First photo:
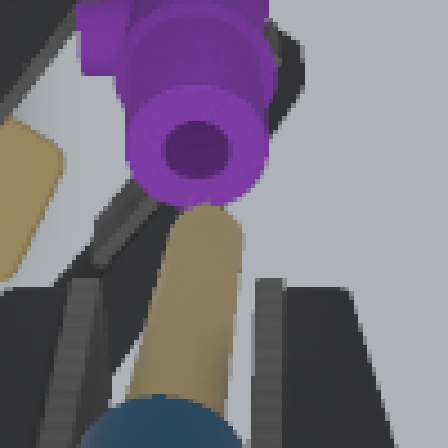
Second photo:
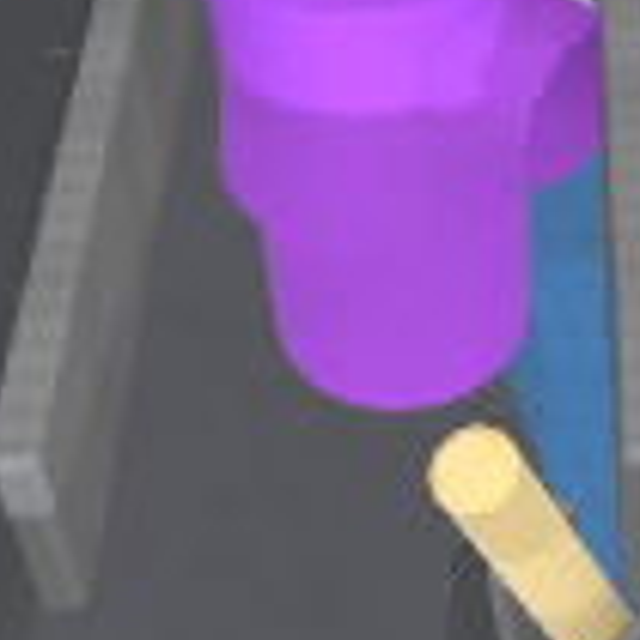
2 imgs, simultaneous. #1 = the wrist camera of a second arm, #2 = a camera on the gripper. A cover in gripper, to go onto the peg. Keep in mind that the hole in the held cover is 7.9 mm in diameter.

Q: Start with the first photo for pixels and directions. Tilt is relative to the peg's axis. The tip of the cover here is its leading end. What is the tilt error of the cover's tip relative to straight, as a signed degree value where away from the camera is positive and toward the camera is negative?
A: +16°
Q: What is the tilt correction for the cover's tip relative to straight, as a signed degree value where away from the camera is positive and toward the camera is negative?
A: -16°
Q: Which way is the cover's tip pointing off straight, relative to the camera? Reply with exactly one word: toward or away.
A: away
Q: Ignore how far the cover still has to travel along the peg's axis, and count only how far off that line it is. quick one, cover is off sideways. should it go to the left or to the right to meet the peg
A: to the right
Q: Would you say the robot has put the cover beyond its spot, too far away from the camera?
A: No
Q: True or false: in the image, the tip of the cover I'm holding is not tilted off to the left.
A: True
